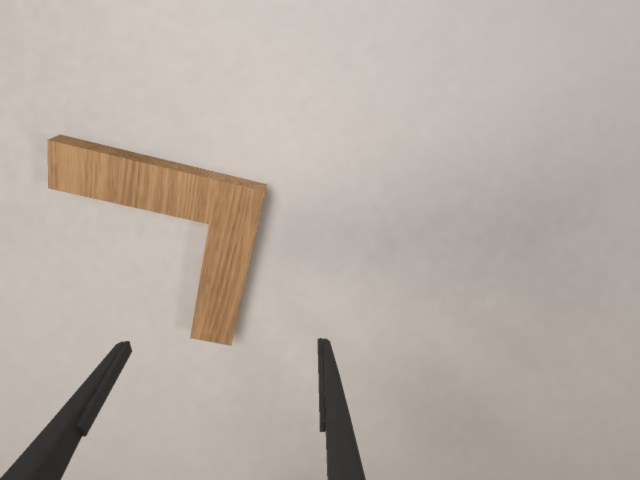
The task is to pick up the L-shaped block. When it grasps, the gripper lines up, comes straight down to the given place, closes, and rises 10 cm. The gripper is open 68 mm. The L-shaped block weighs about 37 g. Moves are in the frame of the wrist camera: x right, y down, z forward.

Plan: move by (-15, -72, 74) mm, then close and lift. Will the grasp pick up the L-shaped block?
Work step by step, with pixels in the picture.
Open fingertips: (165, 178) and (291, 177)
Their height above the table: 5 mm
Way in: a finger hits the L-shaped block at (159, 186).
Answer: No.
